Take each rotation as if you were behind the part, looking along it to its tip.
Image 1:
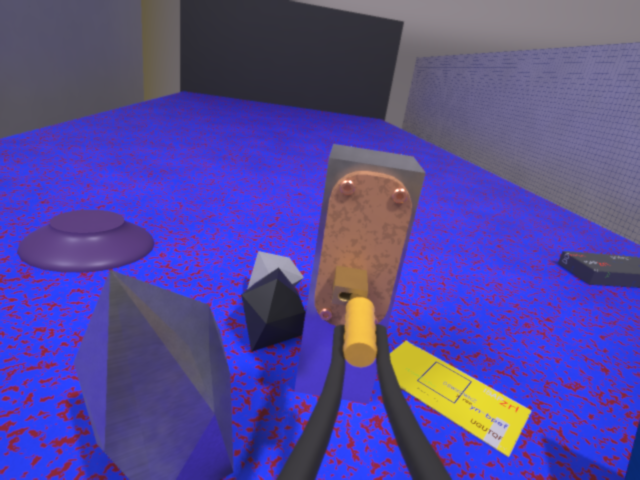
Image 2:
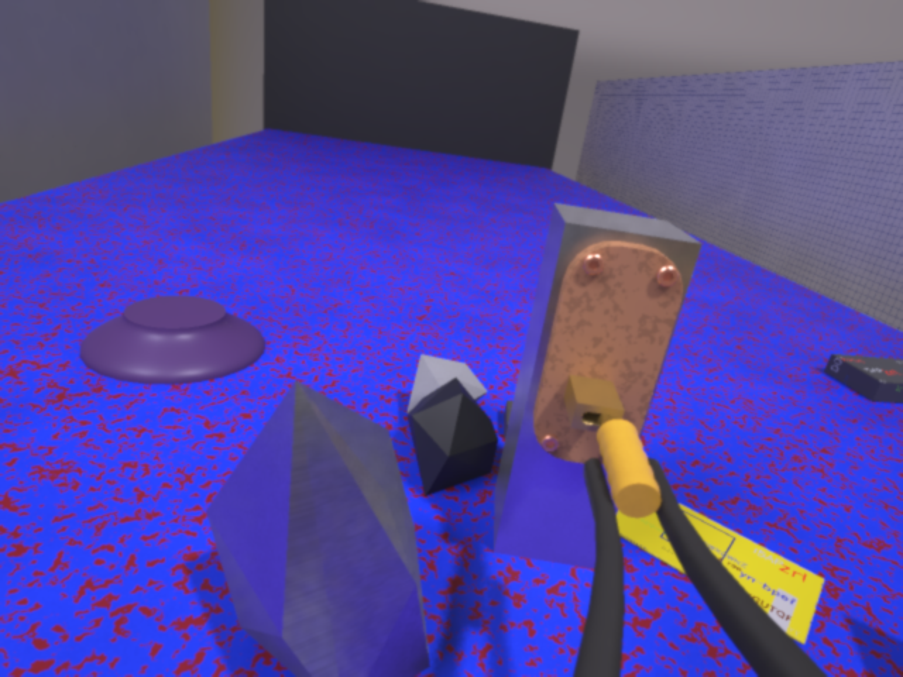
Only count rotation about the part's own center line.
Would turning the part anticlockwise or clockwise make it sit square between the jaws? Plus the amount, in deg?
21.2° anticlockwise
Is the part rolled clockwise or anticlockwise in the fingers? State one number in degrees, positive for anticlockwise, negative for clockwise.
-21.2
